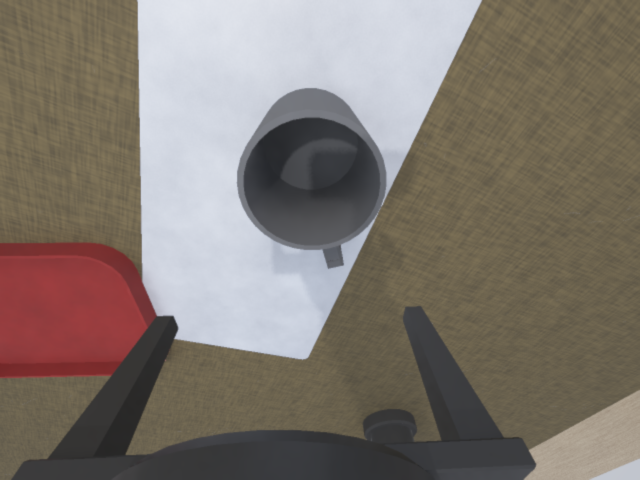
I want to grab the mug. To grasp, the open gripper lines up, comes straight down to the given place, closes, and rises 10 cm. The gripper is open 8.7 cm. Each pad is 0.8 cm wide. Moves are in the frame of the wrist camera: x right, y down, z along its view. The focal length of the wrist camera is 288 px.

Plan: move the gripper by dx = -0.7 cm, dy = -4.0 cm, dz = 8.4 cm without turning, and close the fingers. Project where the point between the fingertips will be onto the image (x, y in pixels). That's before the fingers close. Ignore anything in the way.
(293, 224)

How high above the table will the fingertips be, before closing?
7.1 cm

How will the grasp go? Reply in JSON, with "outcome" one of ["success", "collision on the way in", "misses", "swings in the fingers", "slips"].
{"outcome": "success"}

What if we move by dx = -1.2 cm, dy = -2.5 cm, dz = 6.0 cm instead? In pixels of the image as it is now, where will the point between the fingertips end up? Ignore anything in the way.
(280, 247)

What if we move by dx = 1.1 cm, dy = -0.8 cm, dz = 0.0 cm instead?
(318, 295)

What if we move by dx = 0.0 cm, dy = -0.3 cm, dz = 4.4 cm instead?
(299, 290)

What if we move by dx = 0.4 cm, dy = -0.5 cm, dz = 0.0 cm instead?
(301, 304)
